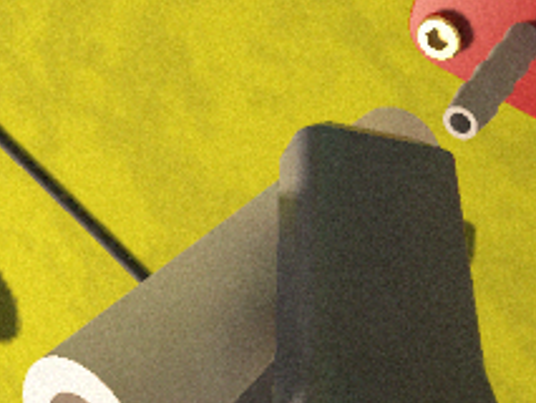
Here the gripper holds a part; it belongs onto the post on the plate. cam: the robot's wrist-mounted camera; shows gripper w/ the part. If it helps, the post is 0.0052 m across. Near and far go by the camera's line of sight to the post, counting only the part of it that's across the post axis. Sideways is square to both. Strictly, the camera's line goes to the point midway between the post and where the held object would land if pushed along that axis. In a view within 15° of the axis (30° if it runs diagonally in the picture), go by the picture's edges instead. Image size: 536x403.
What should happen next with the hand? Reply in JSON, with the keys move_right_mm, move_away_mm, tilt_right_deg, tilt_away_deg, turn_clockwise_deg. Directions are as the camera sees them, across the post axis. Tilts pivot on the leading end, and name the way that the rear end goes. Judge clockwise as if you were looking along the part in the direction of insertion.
{"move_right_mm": 2.9, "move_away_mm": 1.4, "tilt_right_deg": 5, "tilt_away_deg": 6, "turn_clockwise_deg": 0}
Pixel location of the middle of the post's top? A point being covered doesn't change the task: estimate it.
(460, 123)
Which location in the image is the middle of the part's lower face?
(398, 153)
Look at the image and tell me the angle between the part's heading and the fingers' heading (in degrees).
43 degrees
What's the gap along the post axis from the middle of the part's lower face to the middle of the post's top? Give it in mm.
11.7 mm
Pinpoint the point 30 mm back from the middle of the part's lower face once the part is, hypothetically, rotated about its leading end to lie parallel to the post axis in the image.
(209, 374)
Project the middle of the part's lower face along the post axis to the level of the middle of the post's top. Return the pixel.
(445, 97)
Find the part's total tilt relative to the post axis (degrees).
8 degrees
